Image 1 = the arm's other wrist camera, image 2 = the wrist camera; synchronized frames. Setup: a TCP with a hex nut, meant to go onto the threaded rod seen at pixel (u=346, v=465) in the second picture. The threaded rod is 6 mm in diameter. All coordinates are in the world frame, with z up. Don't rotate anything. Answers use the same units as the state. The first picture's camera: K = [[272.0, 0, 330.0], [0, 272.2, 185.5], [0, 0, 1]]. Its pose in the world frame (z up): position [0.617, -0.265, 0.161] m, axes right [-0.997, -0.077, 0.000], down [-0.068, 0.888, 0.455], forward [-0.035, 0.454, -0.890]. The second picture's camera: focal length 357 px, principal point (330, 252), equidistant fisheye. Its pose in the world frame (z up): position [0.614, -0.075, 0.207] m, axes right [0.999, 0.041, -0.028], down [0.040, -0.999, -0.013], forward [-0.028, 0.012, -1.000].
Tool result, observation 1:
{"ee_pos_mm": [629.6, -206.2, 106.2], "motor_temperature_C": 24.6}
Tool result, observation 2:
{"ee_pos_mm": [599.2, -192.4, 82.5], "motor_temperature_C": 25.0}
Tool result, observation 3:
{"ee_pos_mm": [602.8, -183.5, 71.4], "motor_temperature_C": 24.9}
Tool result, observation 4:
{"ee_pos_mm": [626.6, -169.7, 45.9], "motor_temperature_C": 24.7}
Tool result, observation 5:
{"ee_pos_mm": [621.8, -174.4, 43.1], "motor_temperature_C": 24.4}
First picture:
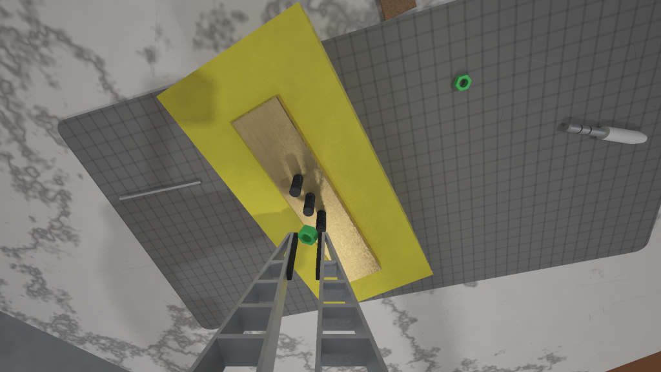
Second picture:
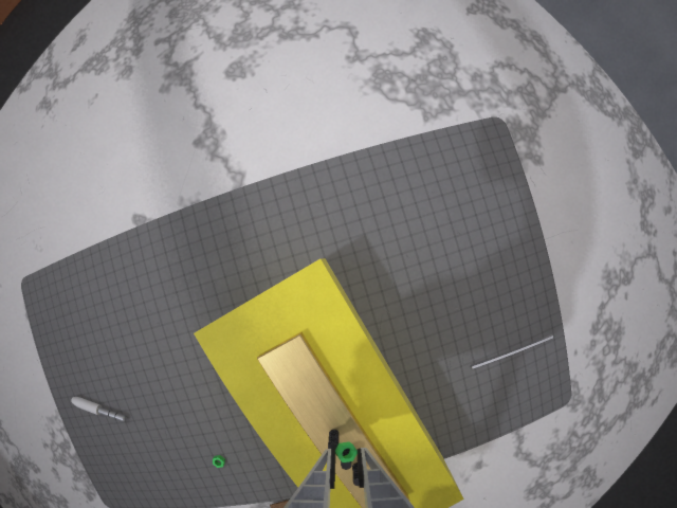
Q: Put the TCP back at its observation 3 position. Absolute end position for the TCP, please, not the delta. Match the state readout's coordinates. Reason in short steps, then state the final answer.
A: Now at [621.8, -174.4, 43.1]
Move by [-19.0, -9.1, 28.3]
x: 621.8 - 19.0 = 602.8
y: -174.4 - 9.1 = -183.5
z: 43.1 + 28.3 = 71.4
Answer: [602.8, -183.5, 71.4]

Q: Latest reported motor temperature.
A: 24.4 C
